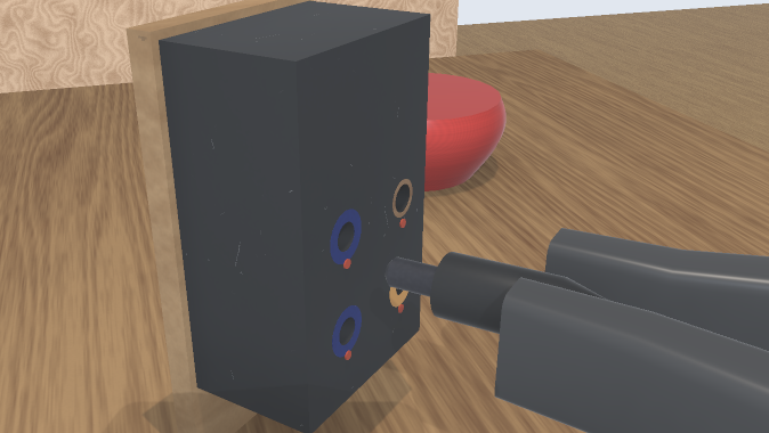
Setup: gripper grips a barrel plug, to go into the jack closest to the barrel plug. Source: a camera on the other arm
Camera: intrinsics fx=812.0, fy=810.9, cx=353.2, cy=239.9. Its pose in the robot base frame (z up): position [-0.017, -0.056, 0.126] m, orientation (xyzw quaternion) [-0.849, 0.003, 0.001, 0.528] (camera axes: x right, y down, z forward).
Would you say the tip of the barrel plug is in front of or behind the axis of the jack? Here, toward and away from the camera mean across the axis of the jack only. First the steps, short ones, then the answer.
Tip at [390, 271], jack at [346, 236]
Gap along the axis ≈ 12.9 mm
Pushed straight in, it lands at [330, 253]
Its miss has a component of 10.0 px toward the viewer
Scale that way ≈ 2.64 px/mm
Offset = 10.0 / 2.64 = 3.8 mm
=> In front
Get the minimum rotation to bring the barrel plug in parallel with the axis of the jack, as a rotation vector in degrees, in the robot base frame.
[1, 2, 0]
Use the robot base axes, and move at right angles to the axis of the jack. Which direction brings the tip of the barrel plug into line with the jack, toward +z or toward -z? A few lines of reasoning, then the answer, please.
Move toward the bottom of the picture ≈ -3.8 mm, along [-0.28, -0.43, -0.86]
Move away from the viewer ≈ 3.8 mm, along [0.46, 0.72, -0.52]
z: -3.8 × -0.86 + 3.8 × -0.52 = 1.3 mm
=> +z
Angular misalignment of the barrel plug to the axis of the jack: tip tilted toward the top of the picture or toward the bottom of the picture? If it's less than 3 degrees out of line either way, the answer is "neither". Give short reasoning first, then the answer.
Tip at [390, 271]
20 mm back along its center line: [494, 296]
If it were straight, that would be at [494, 301]
The difference has a component of 4.3 px toward the top of the picture
At about 5.99 px/mm, that's 4.3 / 5.99 = 0.7 mm
Its back end leans asin(0.7 / 20) = 2° that way, so its tip points toward the bottom of the picture
=> neither
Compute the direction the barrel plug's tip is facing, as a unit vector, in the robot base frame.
[-0.84, 0.54, -0.04]
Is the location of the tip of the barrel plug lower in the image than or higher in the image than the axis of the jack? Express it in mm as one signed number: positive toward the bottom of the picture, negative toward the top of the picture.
3.8
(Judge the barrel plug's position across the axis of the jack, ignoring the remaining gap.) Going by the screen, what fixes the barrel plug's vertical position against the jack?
Bring it higher
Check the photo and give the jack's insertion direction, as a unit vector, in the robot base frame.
[-0.84, 0.54, 0.00]
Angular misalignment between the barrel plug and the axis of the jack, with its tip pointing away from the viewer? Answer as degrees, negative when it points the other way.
1
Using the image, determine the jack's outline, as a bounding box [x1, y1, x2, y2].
[337, 221, 354, 251]
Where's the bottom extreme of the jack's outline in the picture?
[341, 251]
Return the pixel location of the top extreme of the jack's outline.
[350, 221]
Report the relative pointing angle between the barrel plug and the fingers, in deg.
3 degrees
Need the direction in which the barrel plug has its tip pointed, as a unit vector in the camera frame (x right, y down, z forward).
[-0.84, -0.19, 0.50]
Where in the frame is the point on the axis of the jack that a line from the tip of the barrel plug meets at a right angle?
[405, 253]
